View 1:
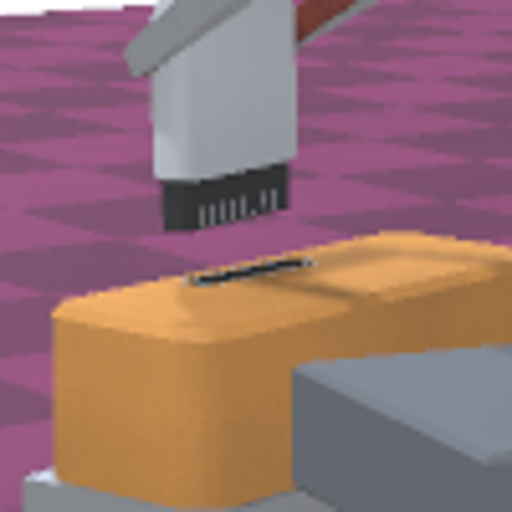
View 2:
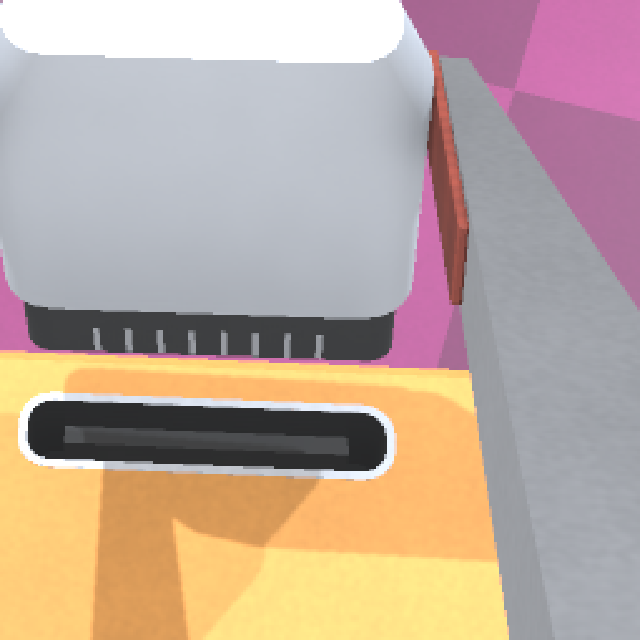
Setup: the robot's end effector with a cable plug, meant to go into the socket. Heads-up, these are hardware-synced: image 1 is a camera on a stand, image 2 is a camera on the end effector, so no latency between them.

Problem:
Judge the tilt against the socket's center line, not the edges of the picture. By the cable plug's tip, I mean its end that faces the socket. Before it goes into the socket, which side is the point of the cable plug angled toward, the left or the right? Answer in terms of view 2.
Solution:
It's angled toward the right.
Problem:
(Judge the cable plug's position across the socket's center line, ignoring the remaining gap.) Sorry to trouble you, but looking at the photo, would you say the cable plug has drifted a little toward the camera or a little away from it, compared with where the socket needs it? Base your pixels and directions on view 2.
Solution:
away
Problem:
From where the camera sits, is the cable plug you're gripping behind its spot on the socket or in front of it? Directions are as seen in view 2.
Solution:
Behind
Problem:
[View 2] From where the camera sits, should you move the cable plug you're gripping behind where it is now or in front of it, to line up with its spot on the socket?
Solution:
In front
